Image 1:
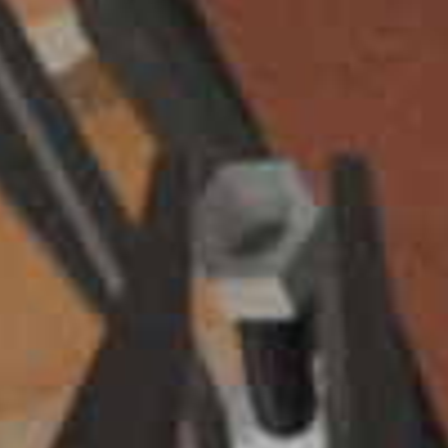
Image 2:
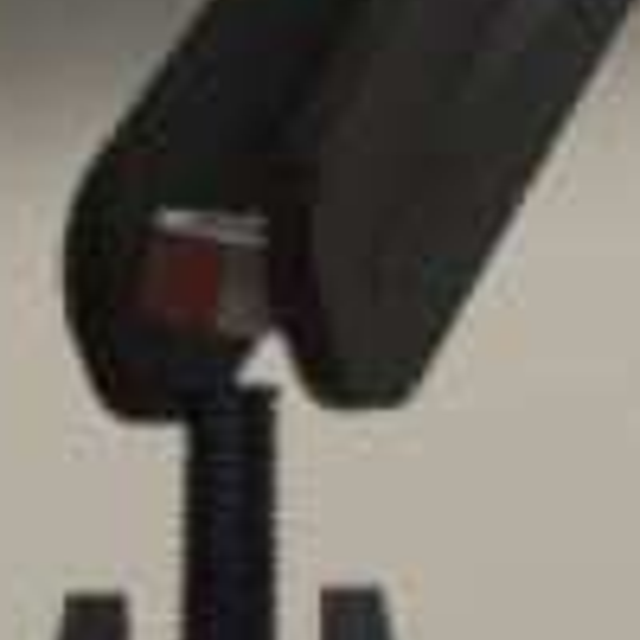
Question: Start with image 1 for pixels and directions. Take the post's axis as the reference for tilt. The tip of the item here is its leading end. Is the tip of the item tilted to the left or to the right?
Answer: The tip is tilted to the right.
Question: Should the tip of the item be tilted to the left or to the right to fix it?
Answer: The tip should be tilted to the left.
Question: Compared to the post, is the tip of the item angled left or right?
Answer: Right.
